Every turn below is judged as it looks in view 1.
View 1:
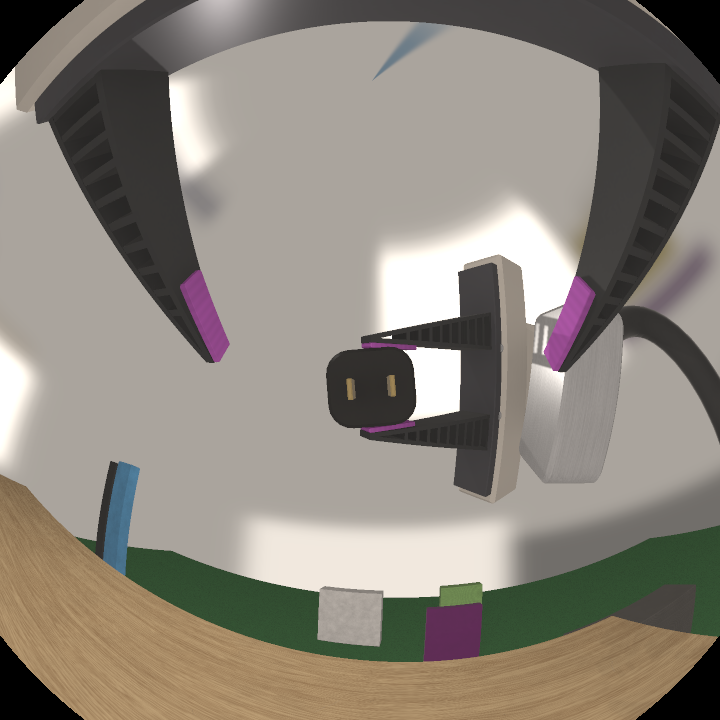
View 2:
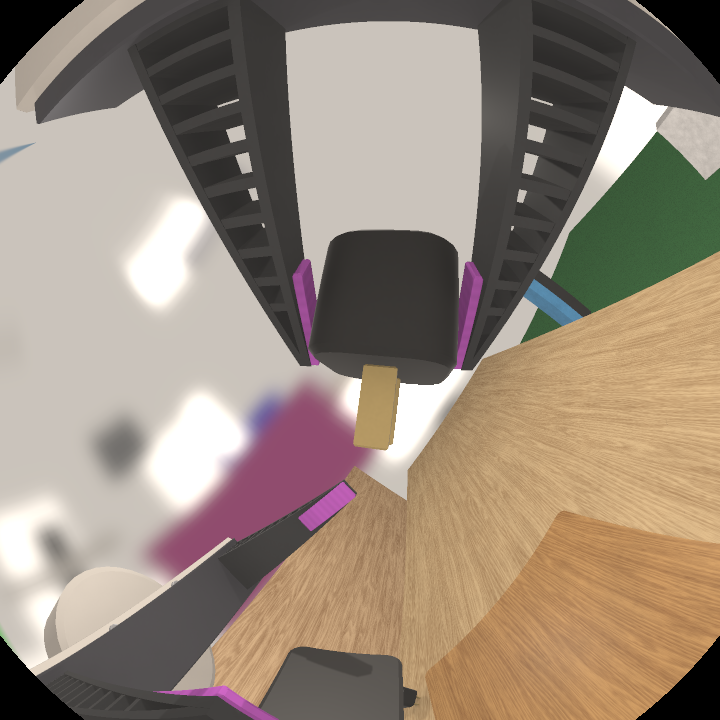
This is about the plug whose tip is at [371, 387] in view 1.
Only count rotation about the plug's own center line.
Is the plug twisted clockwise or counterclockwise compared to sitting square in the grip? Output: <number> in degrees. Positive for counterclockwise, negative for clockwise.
6
